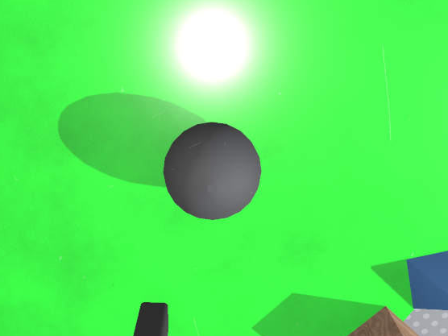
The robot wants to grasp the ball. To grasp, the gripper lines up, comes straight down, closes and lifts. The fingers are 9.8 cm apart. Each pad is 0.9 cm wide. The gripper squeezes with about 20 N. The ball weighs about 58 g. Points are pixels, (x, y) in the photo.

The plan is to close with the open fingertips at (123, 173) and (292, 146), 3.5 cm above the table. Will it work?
Yes
